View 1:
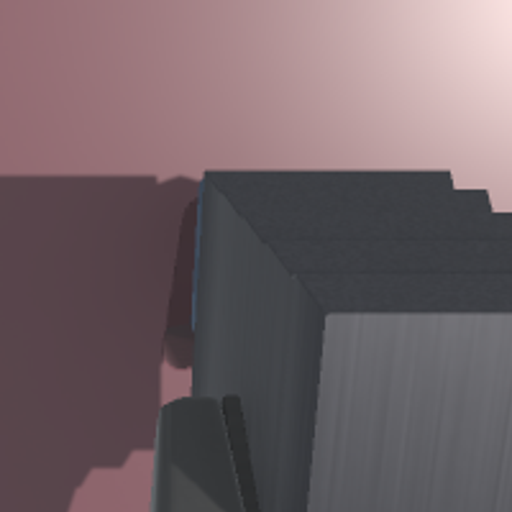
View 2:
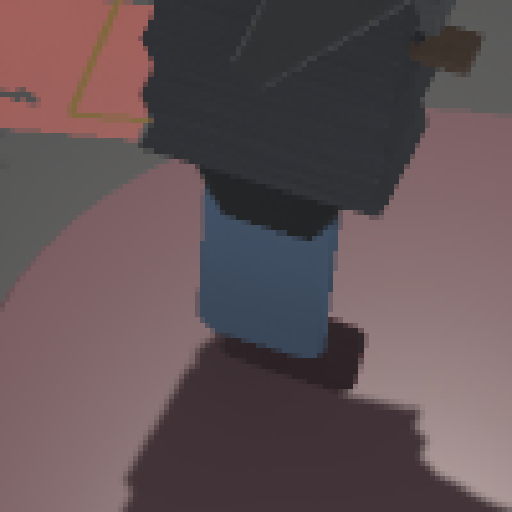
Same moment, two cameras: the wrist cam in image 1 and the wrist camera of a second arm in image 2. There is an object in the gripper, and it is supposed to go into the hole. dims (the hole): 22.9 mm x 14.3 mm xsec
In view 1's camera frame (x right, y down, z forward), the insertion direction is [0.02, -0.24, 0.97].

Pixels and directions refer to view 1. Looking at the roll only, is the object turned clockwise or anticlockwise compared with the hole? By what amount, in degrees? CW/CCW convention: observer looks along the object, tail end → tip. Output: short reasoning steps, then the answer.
Across its tip, its midline runs from (197, 251) to (279, 251)
Matched to the hole, that would run from (198, 246) to (279, 256)
So it's rolled about 7° anticlockwise
Answer: anticlockwise, 7°
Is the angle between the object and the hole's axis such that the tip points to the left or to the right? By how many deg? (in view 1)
left, 1°
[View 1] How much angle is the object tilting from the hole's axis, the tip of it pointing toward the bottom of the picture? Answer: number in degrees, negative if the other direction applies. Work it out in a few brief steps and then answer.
Tip at (238, 251)
50 mm back along its center line: (345, 389)
If it were straight, that would be at (340, 338)
The difference has a component of 51.9 px toward the bottom of the picture
At about 10.77 px/mm, that's 51.9 / 10.77 = 4.8 mm
Its tail end leans asin(4.8 / 50) = 6° that way, so its tip points toward the top of the picture
Answer: -6
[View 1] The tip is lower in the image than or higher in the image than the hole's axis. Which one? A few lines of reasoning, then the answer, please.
Tip at (238, 251), hole at (227, 289)
Gap along the axis ≈ 2.1 mm
Pushed straight in, it lands at (235, 248)
Its miss has a component of 40.6 px toward the top of the picture
Scale that way ≈ 7.55 px/mm
Offset = 40.6 / 7.55 = 5.4 mm
Answer: higher
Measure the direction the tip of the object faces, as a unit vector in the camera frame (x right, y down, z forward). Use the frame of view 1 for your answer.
[0.00, -0.33, 0.94]
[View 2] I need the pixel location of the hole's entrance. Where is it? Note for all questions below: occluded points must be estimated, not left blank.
(301, 343)
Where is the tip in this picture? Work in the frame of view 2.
(270, 322)
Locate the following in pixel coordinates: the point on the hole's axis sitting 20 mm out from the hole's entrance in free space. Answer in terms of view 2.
(298, 247)
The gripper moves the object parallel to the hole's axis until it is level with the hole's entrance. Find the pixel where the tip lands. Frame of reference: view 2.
(270, 332)
